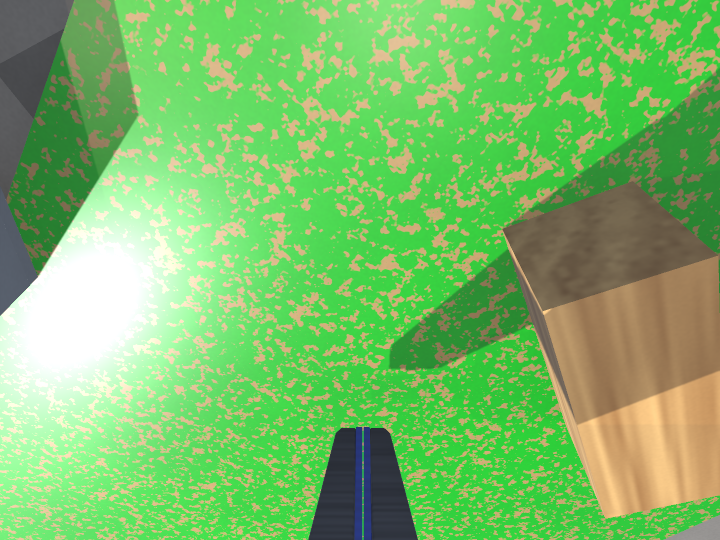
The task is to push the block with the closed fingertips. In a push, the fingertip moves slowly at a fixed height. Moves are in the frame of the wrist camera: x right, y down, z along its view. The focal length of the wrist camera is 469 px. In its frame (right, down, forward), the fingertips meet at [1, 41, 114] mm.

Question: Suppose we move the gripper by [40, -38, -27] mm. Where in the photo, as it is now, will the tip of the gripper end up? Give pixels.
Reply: [577, 282]

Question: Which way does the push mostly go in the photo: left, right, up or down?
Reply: right

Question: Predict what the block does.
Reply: It slides, and turns clockwise by about 25° (seen from above).

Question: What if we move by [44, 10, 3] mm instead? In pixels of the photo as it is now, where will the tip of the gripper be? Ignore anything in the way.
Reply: [538, 473]
